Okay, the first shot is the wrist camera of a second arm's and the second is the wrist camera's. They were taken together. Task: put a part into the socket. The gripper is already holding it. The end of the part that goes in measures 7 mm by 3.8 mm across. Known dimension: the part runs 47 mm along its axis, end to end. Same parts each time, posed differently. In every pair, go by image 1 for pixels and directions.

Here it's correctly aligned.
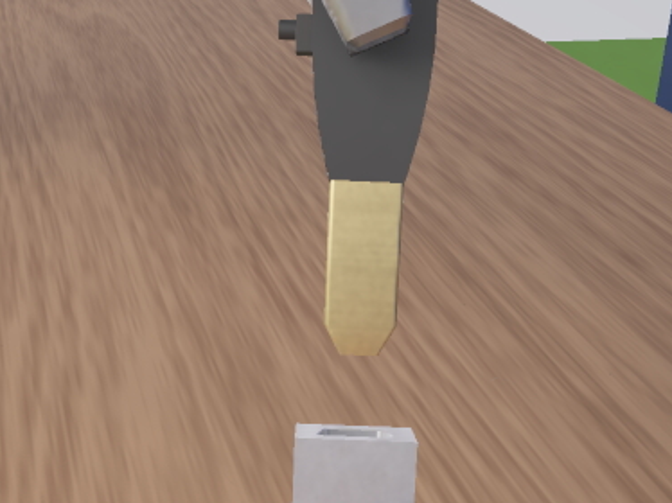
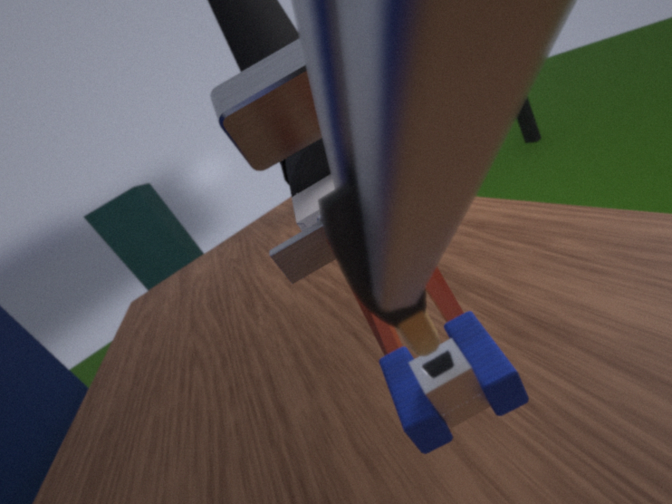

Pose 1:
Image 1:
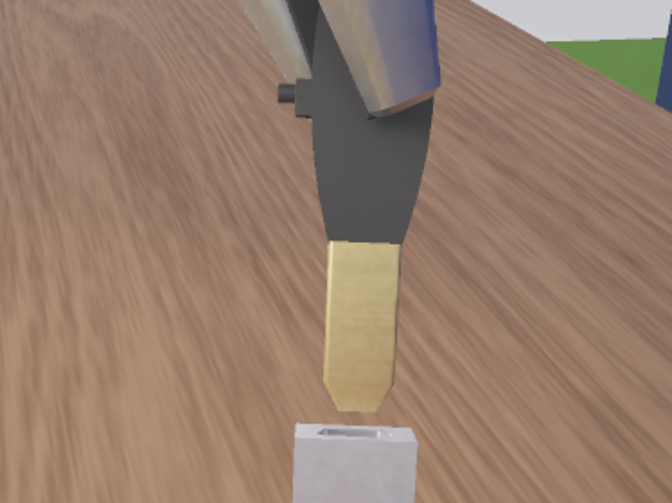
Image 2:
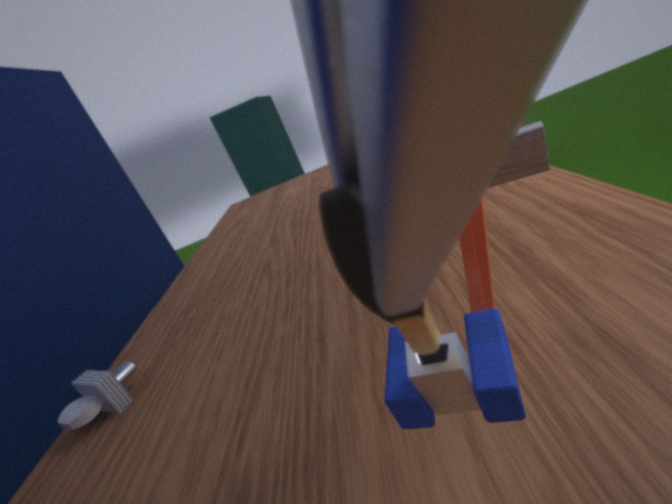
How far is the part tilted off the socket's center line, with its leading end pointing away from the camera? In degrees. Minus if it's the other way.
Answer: 0
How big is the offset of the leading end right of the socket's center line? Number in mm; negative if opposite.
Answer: 0

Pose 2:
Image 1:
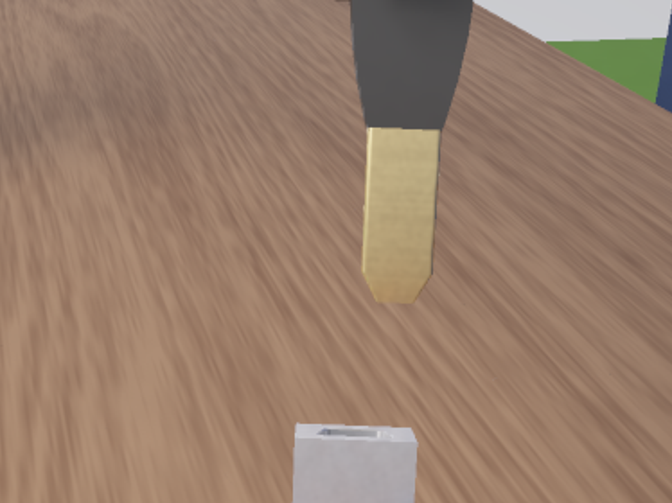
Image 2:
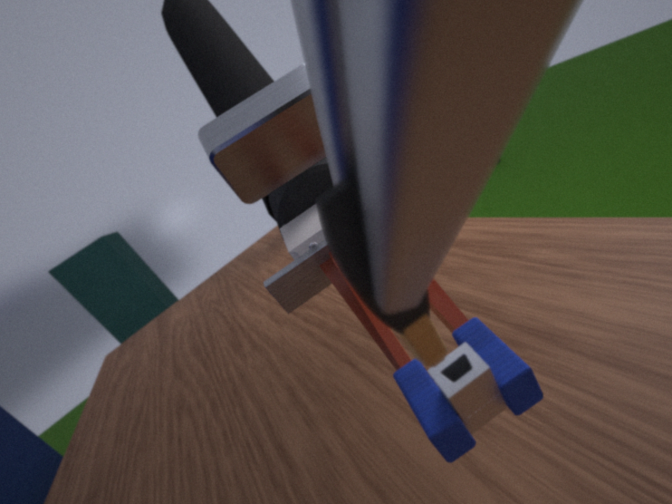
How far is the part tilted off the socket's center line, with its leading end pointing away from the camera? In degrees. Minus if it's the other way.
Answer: 3
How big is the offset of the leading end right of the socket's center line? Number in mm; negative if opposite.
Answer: 3

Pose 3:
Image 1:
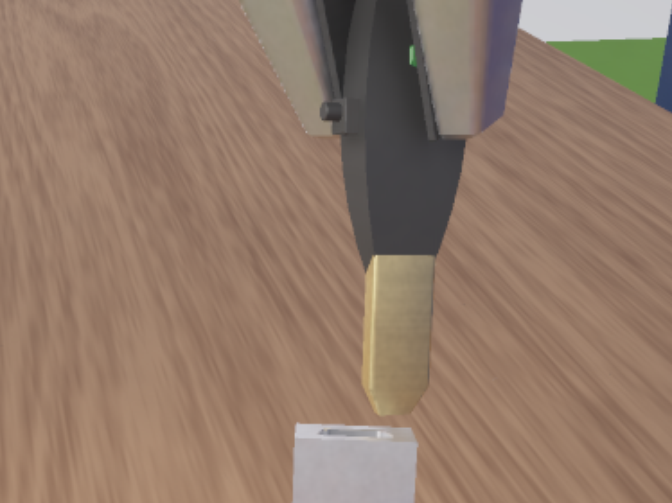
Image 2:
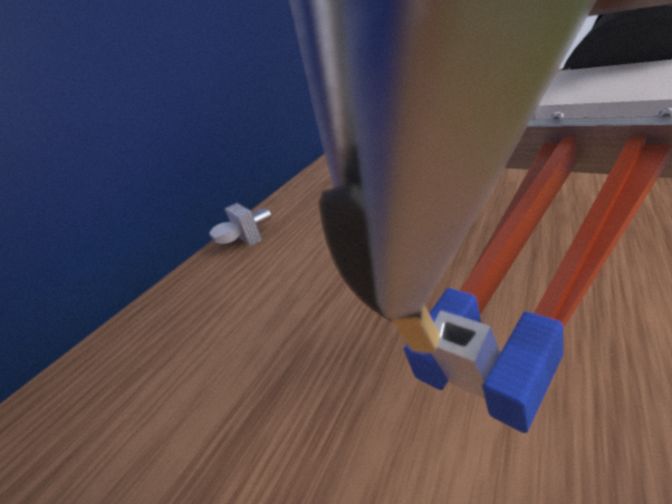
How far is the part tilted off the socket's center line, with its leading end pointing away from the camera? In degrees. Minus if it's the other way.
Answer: 1
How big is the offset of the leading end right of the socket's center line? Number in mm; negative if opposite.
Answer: 4
